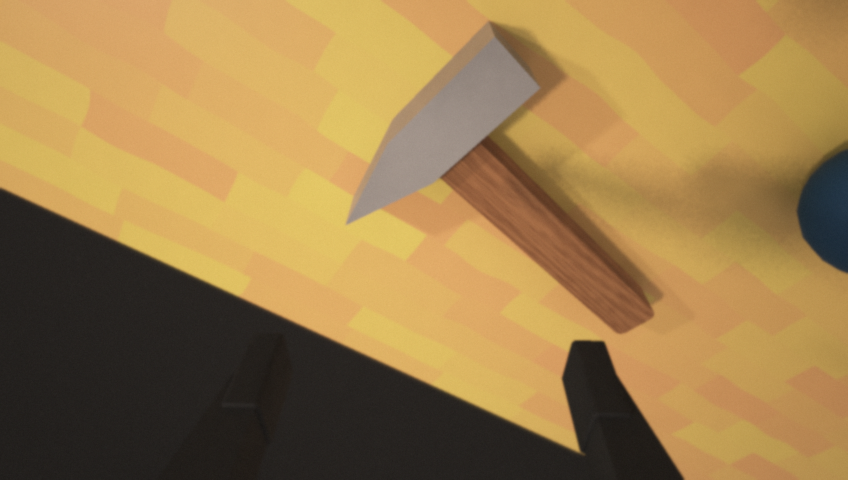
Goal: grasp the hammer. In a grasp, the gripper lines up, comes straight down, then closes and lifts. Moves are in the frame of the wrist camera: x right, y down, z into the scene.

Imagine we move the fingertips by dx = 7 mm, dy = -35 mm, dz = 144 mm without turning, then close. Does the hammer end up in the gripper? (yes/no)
no

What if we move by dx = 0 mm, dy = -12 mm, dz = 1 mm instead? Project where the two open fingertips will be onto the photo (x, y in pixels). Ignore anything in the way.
[290, 307] and [564, 313]

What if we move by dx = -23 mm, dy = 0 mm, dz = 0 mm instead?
[197, 353] and [472, 359]

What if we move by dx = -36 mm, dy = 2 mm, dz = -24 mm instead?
[79, 390] and [423, 399]

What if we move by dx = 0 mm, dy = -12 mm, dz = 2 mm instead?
[291, 303] and [563, 309]

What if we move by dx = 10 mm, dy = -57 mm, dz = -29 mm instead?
[298, 93] and [665, 98]

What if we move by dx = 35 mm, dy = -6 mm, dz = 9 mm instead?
[426, 324] and [685, 330]
